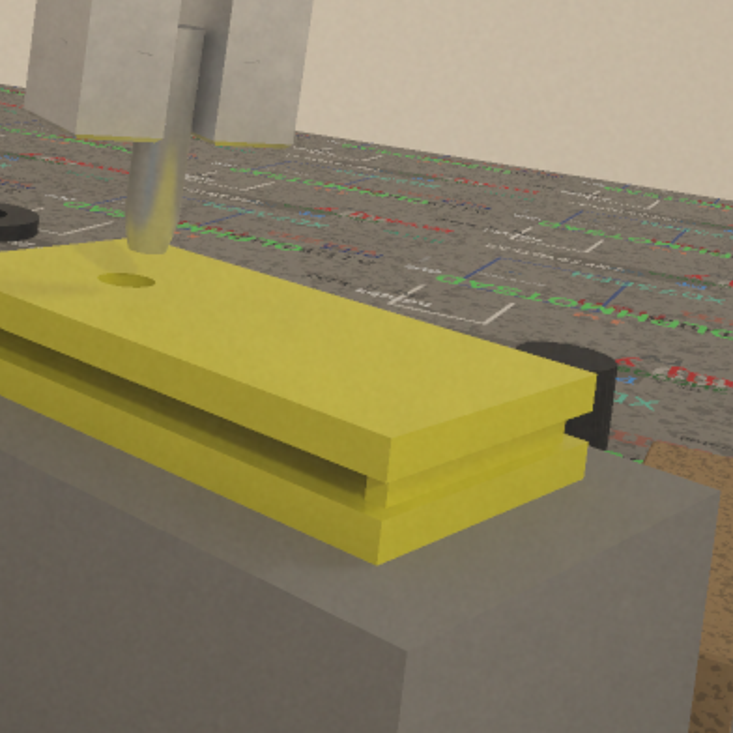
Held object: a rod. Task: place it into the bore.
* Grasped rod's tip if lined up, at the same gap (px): (130, 240)
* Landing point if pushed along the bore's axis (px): (143, 290)

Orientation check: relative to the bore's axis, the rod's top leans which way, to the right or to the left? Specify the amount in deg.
Right, 1.8 deg
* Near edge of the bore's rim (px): (125, 287)
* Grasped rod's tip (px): (147, 249)
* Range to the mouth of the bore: 22.2 cm

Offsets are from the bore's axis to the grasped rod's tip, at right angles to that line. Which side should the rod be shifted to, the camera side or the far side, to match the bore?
The far side, 5.5 mm.

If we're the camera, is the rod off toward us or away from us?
toward us
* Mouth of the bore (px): (126, 280)
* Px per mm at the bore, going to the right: 6.4
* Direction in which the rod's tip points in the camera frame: [-0.13, 0.99, 0.10]
